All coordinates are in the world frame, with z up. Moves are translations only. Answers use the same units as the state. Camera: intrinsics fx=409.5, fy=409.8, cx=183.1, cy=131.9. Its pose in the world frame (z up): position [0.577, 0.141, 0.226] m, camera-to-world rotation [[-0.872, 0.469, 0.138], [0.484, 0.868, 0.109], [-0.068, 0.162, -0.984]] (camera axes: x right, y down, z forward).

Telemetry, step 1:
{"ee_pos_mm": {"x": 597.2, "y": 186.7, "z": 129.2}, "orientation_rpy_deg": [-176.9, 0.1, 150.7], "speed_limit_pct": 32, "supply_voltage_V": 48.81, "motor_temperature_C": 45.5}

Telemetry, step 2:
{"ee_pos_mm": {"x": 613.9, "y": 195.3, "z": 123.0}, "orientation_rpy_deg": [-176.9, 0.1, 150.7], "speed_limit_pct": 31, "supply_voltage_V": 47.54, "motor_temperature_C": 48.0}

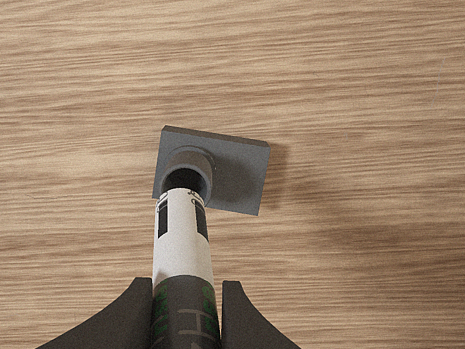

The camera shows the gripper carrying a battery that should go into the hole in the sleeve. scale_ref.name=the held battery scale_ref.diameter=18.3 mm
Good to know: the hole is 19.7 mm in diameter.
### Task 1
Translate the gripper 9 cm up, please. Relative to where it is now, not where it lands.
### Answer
{"x": 0.0, "y": 0.0, "z": 90.0}
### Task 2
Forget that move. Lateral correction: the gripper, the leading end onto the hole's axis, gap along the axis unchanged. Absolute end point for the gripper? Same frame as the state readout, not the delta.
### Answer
{"x": 615.0, "y": 197.2, "z": 123.0}
